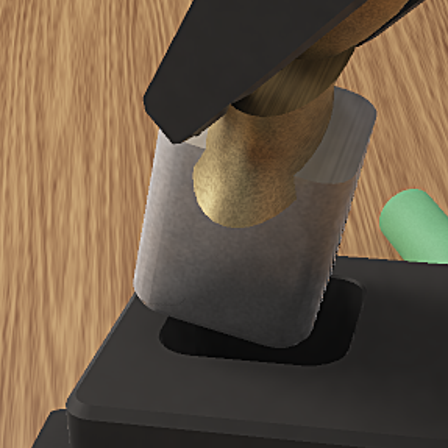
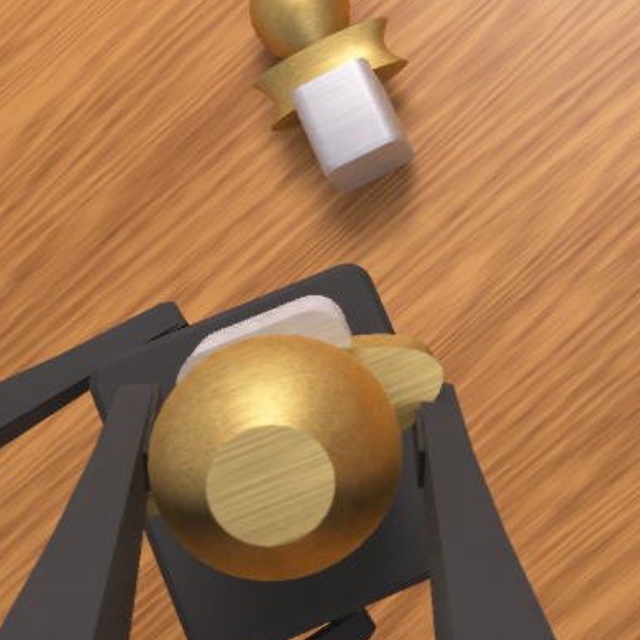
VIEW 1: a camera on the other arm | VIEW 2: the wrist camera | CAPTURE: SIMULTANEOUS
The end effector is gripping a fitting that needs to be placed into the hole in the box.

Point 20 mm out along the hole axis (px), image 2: (292, 405)
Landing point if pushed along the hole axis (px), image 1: (236, 306)
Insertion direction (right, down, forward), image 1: [0.00, 0.87, 0.49]
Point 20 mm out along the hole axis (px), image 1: (263, 179)
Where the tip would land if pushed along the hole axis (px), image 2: (288, 390)
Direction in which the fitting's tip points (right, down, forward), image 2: [0.00, -0.08, 1.00]

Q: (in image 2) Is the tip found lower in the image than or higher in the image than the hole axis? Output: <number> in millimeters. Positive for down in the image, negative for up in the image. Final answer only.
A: -5

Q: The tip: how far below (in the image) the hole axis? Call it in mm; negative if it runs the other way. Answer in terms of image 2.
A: -5
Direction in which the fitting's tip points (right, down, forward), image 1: [-0.22, 0.76, 0.61]

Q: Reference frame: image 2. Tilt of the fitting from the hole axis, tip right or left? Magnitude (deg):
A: Right, 1°
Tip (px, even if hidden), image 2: (288, 387)
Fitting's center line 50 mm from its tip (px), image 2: (277, 449)

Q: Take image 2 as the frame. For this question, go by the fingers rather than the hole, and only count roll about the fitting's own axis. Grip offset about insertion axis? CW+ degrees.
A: -21°

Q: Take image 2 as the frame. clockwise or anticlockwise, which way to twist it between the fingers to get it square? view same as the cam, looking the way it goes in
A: clockwise
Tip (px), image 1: (235, 280)
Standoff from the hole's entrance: 4 mm
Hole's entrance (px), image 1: (266, 312)
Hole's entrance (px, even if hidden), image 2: (292, 419)

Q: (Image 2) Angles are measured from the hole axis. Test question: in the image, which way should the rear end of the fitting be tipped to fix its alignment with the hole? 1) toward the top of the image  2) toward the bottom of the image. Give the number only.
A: 1
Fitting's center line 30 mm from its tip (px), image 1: (278, 92)
